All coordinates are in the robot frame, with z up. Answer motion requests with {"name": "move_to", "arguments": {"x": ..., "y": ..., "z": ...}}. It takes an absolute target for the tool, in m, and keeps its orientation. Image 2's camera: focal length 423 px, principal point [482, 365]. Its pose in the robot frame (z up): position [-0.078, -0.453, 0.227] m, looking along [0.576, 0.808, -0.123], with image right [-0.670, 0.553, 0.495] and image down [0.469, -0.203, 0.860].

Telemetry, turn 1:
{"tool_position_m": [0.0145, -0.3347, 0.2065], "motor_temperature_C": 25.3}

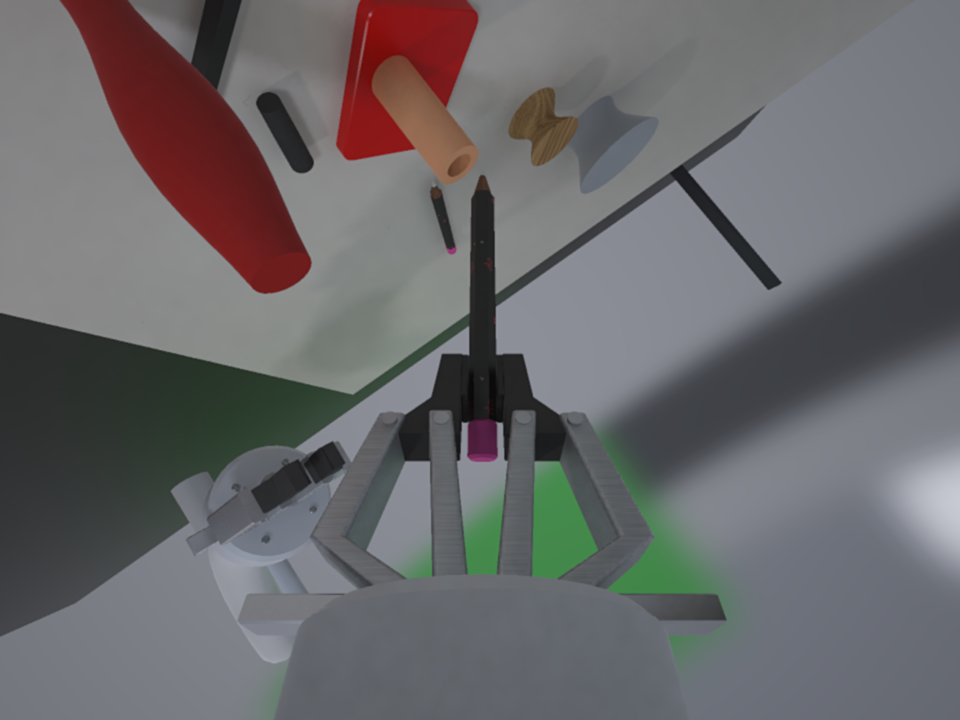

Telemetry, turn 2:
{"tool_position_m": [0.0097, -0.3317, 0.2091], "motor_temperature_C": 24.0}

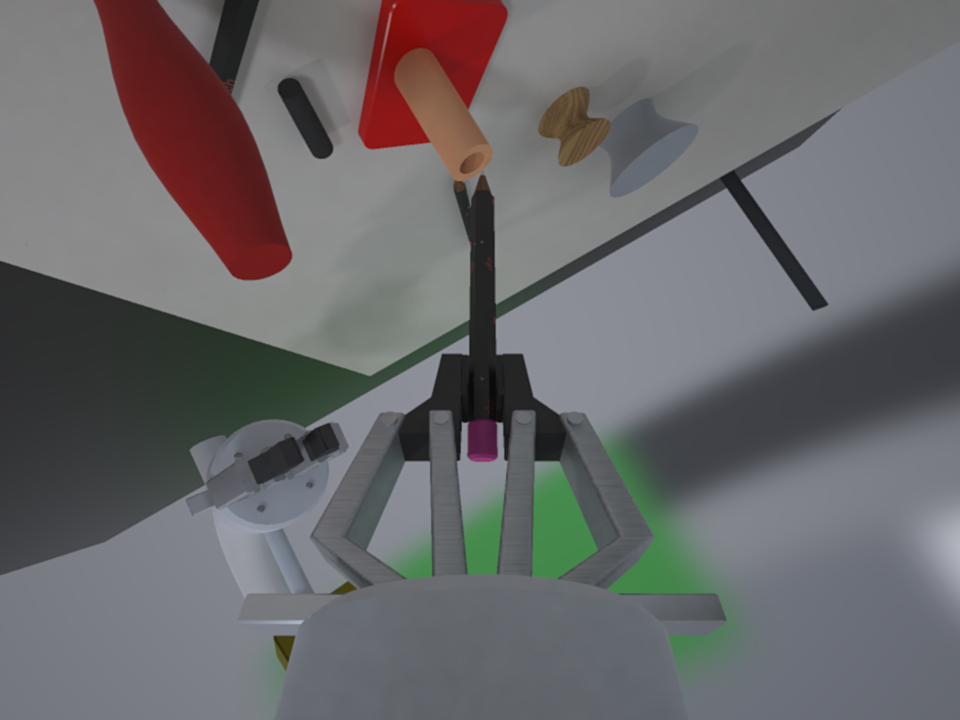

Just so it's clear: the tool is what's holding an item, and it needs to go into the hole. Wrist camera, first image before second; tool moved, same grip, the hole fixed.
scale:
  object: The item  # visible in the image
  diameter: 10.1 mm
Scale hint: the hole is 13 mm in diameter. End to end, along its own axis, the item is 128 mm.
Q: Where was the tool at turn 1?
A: [0.0145, -0.3347, 0.2065]
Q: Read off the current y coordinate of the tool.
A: -0.3317
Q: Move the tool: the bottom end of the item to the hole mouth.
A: {"name": "move_to", "arguments": {"x": 0.0128, "y": -0.3298, "z": 0.2014}}
